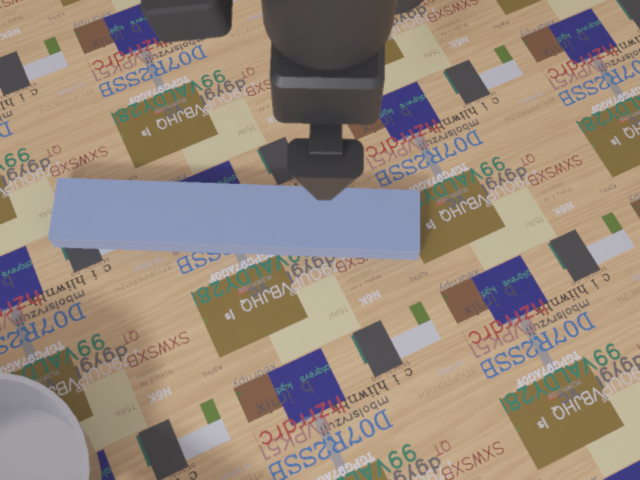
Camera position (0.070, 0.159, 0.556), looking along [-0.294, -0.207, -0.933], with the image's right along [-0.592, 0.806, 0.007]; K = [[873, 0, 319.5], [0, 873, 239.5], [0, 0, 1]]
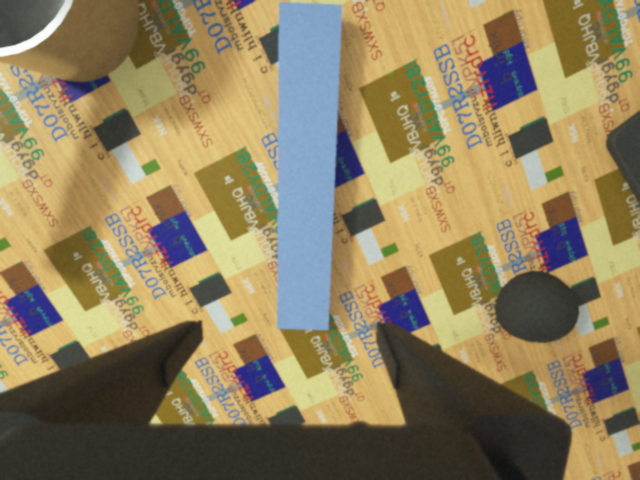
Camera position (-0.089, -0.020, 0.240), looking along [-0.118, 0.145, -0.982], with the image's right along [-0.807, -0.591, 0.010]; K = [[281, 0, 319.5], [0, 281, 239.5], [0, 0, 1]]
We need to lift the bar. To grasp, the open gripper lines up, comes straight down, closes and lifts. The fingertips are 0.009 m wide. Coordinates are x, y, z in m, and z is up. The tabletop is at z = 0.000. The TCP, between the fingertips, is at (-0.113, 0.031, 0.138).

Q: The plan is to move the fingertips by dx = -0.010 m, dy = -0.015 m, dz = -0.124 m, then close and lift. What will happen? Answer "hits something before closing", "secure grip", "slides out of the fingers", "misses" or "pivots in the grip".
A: hits something before closing

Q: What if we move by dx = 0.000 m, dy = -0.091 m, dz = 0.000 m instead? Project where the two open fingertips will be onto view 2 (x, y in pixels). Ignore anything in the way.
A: (342, 134) and (537, 137)

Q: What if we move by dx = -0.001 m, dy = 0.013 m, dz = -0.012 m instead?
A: (201, 339) and (355, 340)
